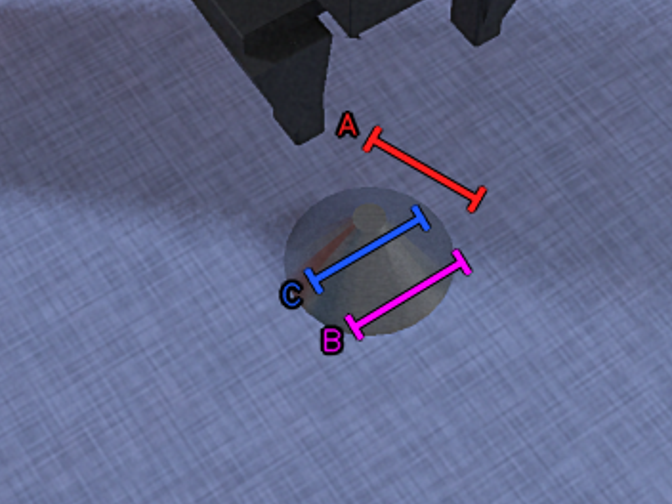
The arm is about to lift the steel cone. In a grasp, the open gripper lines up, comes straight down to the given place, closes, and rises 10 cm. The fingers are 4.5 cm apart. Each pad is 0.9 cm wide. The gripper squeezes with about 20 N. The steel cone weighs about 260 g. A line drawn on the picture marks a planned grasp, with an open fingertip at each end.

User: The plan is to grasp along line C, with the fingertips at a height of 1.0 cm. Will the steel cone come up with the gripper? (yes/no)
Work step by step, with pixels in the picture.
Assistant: Open fingertips: (313, 280) and (420, 217)
Way in: a finger hits the steel cone at (421, 218).
Answer: no
